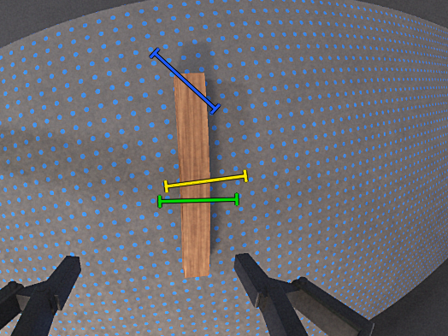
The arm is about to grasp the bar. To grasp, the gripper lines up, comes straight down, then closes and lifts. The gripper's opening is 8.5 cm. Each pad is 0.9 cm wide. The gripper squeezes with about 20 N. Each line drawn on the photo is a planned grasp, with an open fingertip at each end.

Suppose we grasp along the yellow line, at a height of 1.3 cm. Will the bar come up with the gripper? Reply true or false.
true
